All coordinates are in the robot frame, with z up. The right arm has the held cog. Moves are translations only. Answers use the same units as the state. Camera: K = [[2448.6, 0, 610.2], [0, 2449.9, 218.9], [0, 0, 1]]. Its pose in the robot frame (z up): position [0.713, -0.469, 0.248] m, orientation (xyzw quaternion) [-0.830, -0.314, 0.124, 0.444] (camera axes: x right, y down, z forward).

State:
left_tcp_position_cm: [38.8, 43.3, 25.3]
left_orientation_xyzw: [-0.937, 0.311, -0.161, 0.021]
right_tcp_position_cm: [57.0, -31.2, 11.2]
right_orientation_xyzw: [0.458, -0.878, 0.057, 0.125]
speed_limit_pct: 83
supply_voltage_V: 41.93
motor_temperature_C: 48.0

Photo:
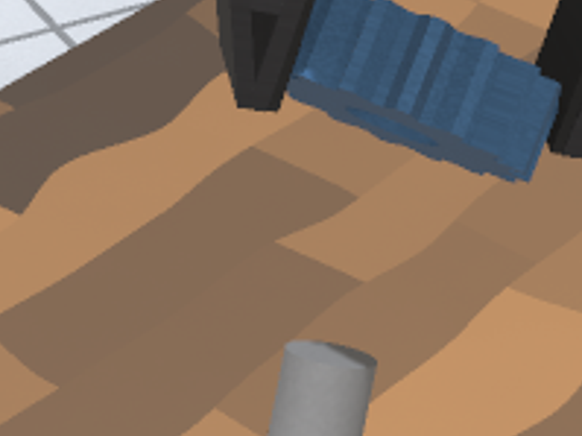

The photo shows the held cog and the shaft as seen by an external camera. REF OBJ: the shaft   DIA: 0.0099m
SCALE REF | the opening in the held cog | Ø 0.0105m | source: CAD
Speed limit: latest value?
83%
